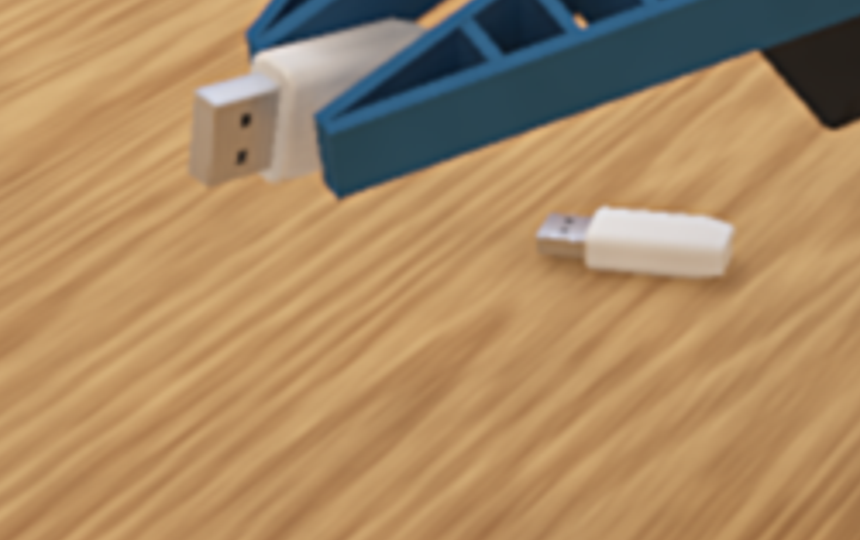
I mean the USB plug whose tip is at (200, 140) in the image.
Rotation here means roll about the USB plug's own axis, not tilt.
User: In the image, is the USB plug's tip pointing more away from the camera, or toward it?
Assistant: toward
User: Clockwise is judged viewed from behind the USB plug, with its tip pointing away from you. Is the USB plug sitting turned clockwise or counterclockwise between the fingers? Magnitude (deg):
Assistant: clockwise, 17 deg
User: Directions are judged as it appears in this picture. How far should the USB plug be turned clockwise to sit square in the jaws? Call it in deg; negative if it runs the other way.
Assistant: 17
